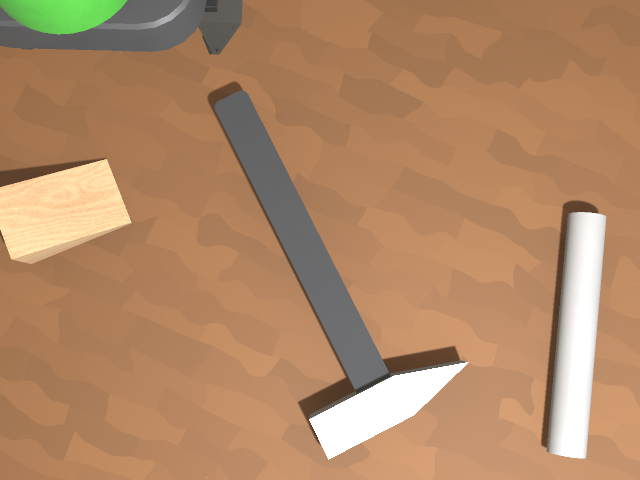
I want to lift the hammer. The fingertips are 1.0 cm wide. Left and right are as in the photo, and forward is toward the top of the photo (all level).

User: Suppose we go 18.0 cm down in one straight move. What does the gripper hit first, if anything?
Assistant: The hammer
